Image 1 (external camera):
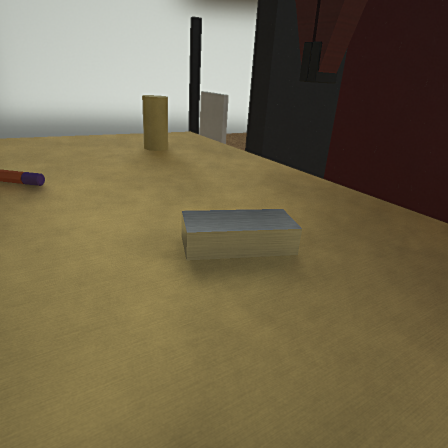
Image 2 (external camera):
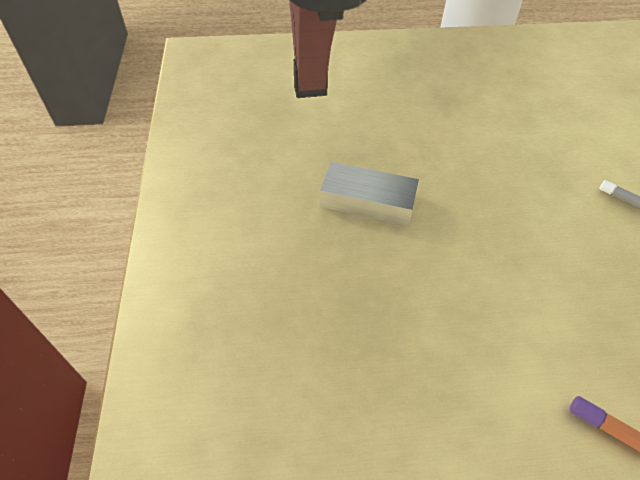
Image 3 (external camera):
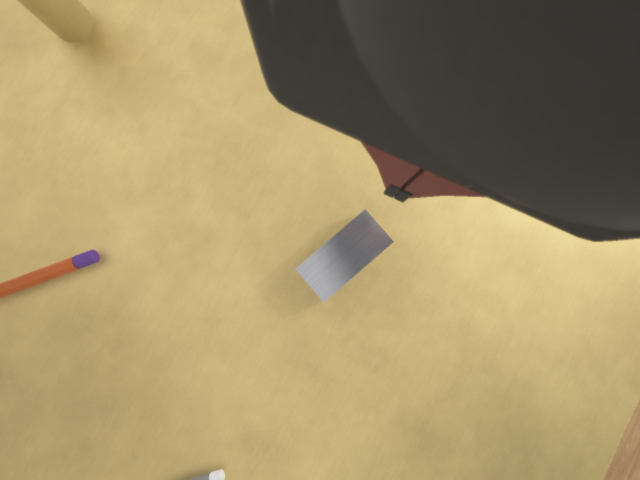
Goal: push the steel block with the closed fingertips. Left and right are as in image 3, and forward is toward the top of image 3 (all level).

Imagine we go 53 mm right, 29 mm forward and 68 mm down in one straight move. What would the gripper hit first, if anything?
Nothing
